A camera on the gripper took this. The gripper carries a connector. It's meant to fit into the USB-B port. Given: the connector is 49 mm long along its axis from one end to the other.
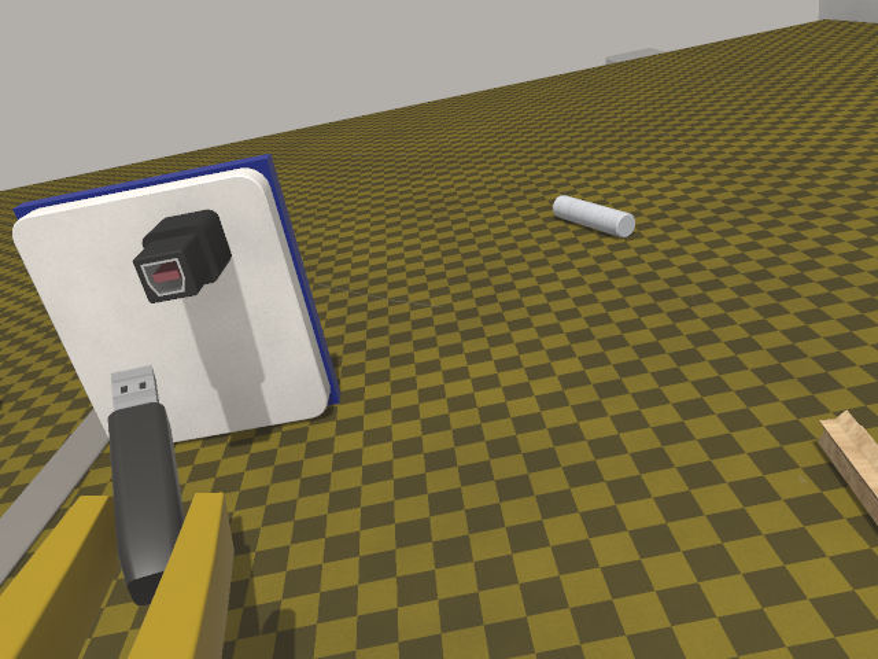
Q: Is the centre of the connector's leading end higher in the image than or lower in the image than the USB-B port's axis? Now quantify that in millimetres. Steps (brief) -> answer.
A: Tip at [135, 380], USB-B port at [165, 277]
Gap along the axis ≈ 33.1 mm
Pushed straight in, it lands at [181, 313]
Its miss has a component of 36.7 px down in the image
Scale that way ≈ 3.73 px/mm
Offset = 36.7 / 3.73 = 9.8 mm
Final answer: lower, 9.8 mm
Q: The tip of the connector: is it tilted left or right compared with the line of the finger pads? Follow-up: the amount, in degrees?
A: left, 19°
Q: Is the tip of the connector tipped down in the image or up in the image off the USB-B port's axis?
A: up
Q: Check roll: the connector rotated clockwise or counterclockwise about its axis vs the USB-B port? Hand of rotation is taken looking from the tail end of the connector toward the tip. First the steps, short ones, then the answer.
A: Across its tip, its midline runs from [114, 384] to [155, 376]
Matched to the USB-B port, that would run from [116, 387] to [154, 373]
So it's rolled about 11° clockwise
Final answer: clockwise
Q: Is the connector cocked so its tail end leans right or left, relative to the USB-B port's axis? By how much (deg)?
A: right, 20°
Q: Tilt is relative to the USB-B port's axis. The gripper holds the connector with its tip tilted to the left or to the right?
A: The tip is tilted to the left.
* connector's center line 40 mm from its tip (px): [153, 540]
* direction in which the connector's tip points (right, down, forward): [-0.37, -0.65, 0.67]
